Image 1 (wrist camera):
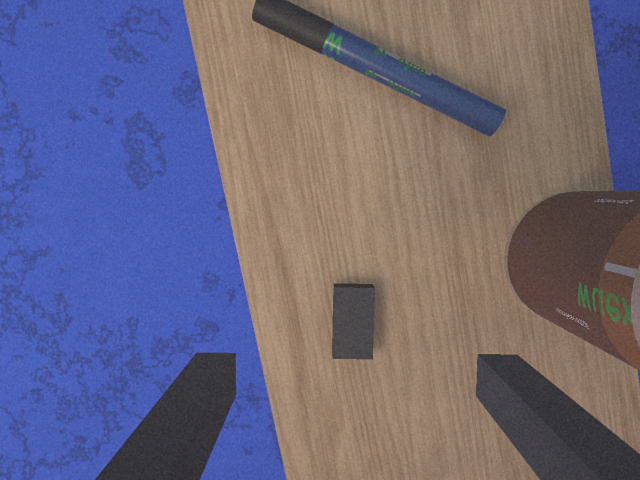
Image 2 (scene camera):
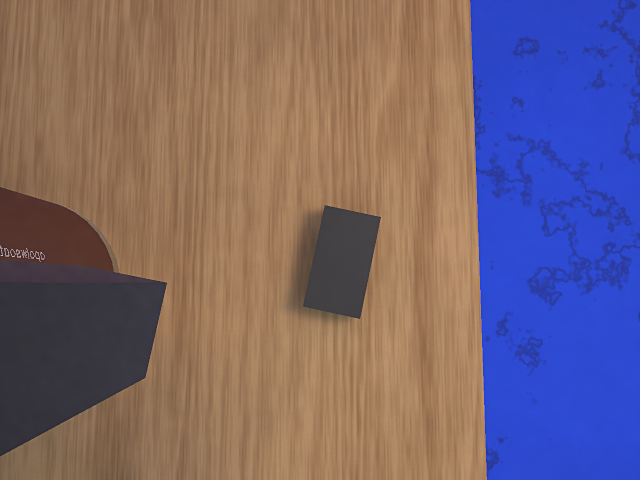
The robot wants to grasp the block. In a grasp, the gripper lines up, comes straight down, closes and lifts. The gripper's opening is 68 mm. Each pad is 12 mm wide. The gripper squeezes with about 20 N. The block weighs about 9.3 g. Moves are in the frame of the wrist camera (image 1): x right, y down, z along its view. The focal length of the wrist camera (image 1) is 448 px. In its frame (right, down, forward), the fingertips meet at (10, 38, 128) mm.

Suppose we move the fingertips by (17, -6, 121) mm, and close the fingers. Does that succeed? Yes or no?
Yes

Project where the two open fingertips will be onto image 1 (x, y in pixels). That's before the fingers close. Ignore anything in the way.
(307, 297) and (429, 297)

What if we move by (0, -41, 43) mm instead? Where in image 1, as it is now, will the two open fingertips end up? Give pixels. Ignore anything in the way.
(258, 230) and (435, 231)

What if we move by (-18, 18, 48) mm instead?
(213, 381) and (386, 382)

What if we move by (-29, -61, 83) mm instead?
(208, 190) and (352, 191)

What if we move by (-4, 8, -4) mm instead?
(218, 405) and (463, 407)
